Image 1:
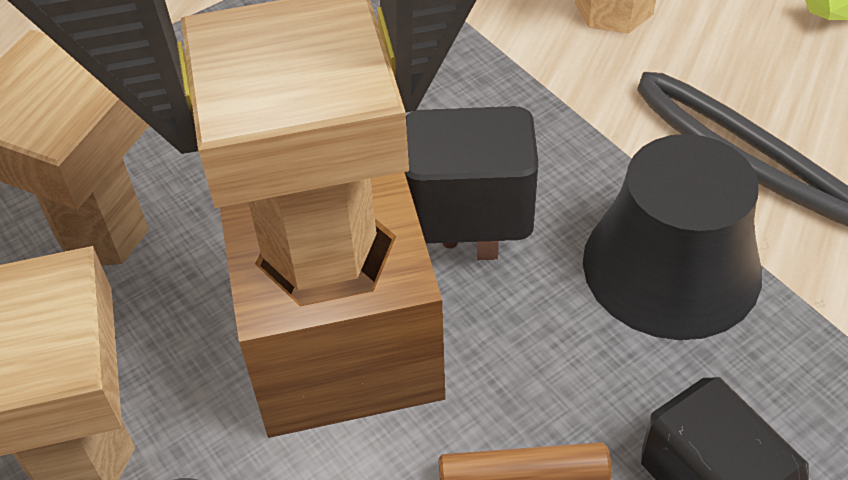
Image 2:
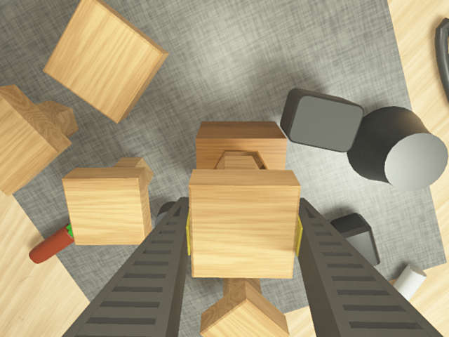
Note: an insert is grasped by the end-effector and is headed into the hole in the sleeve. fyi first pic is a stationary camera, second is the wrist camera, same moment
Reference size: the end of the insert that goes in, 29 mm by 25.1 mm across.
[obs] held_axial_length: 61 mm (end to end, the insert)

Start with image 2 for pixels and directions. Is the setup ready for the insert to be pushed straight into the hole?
Yes. It's lined up and straight, so guide it straight in.
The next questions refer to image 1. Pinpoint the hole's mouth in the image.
(326, 249)
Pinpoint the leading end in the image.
(319, 245)
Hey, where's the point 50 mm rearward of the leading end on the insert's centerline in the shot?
(293, 97)
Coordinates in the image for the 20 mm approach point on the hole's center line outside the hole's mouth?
(317, 197)
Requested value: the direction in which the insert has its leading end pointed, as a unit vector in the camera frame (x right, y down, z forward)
[0.03, 0.63, 0.78]
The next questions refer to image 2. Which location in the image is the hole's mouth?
(240, 177)
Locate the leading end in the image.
(237, 177)
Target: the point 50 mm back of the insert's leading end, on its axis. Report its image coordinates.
(241, 221)
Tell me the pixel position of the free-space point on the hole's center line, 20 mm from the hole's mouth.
(242, 191)
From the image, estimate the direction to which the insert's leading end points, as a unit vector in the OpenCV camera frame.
[0.03, -0.36, 0.93]
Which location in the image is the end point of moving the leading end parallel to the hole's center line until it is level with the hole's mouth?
(237, 176)
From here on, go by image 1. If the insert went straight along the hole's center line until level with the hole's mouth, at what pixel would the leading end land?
(320, 249)
